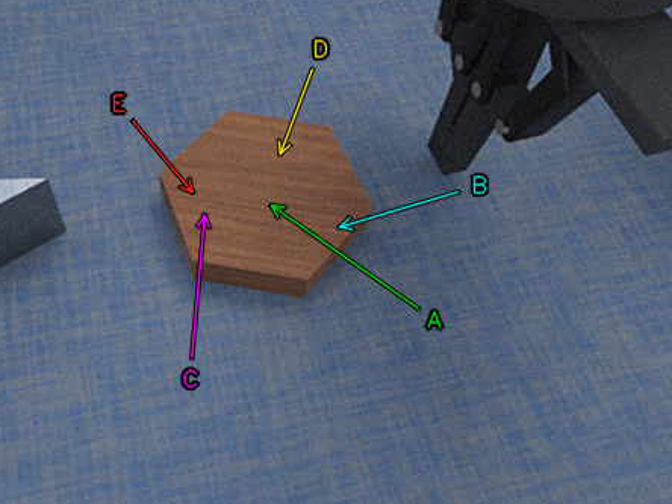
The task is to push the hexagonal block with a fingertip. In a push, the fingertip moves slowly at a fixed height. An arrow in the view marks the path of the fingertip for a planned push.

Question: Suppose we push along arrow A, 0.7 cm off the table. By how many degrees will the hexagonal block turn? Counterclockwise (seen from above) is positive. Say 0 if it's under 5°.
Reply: 0
